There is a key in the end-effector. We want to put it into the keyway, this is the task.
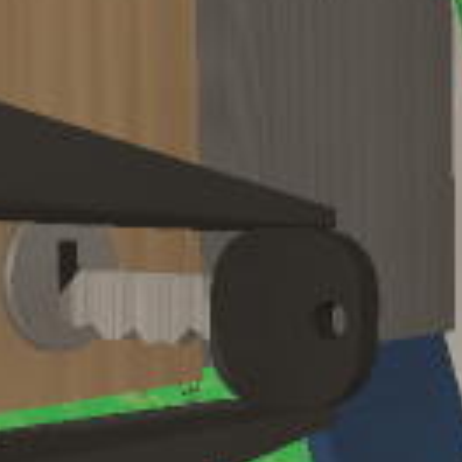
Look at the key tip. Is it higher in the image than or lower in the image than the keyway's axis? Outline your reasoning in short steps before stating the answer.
Tip at (67, 305), keyway at (68, 277)
Gap along the axis ≈ 0.2 mm
Pushed straight in, it lands at (66, 305)
Its miss has a component of 27.9 px down in the image
Scale that way ≈ 8.7 px/mm
Offset = 27.9 / 8.7 = 3.2 mm
Final answer: Lower

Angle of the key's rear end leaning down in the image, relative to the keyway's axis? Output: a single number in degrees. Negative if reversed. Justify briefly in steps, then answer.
Tip at (67, 305)
30 mm back along its center line: (286, 317)
If it were straight, that would be at (283, 309)
The difference has a component of 7.4 px down in the image
At about 9.53 px/mm, that's 7.4 / 9.53 = 0.8 mm
Its rear end leans asin(0.8 / 30) = 2° that way, so its tip points up in the image
Final answer: 2

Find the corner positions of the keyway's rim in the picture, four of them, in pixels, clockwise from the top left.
(57, 240), (77, 240), (78, 314), (59, 315)

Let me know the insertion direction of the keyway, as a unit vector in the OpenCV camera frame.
[-0.91, -0.01, 0.41]

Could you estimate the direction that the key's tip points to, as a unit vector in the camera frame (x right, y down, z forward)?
[-0.92, -0.03, 0.40]

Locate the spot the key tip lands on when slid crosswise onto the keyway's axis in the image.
(69, 277)
